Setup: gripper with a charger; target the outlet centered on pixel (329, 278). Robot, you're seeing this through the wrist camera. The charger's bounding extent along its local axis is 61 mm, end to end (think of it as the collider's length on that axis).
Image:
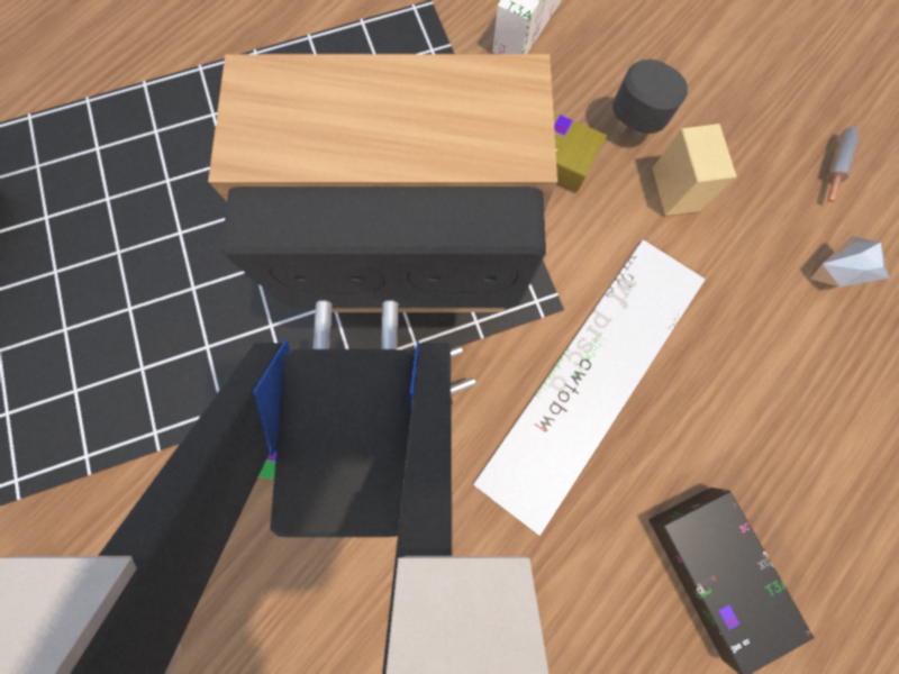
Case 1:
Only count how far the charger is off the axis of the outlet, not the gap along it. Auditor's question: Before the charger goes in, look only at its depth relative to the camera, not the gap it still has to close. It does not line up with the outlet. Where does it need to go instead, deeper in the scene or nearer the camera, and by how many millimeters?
Deeper in the scene, 25 mm

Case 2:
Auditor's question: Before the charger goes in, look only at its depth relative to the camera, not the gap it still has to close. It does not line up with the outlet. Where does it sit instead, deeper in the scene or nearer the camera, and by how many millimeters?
Nearer the camera, 25 mm
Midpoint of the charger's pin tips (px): (357, 302)
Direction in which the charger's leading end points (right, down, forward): [0.00, -0.97, 0.23]
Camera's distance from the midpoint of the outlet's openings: 16.1 cm
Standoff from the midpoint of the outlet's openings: 1.5 cm
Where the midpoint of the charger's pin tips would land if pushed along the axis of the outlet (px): (359, 252)
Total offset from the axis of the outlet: 2.6 cm
